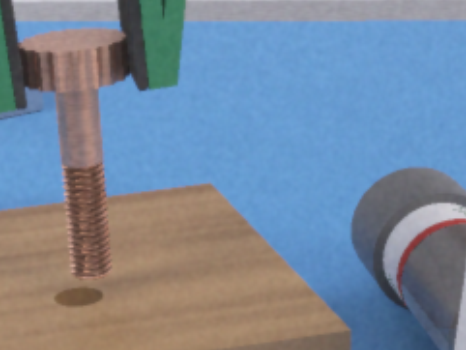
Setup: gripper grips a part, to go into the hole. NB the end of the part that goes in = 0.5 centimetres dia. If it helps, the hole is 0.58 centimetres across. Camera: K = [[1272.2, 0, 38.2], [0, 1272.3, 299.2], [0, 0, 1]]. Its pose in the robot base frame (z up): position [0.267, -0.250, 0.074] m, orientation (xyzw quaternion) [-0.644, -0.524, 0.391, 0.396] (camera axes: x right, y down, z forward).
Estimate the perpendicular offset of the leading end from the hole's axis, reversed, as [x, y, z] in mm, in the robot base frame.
[0.4, -1.8, 0.0]
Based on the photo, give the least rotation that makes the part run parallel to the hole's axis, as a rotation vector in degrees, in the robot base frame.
[0, -1, 0]
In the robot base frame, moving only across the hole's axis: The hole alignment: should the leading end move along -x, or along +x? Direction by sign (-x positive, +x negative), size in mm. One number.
-0.4
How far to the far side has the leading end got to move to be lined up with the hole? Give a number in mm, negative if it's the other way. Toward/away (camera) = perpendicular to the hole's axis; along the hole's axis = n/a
-0.7
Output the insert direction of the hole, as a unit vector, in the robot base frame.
[0.00, 0.00, -1.00]
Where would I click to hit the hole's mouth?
(78, 296)
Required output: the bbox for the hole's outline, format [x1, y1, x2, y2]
[54, 287, 103, 306]
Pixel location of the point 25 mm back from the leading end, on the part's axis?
(74, 62)
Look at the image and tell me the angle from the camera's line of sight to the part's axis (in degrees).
68°
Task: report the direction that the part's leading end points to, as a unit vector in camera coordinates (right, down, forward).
[0.09, 0.92, 0.39]
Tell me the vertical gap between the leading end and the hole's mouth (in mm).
2.7 mm
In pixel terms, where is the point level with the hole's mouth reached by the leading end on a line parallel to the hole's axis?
(93, 293)
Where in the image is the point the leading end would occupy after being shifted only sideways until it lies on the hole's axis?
(76, 275)
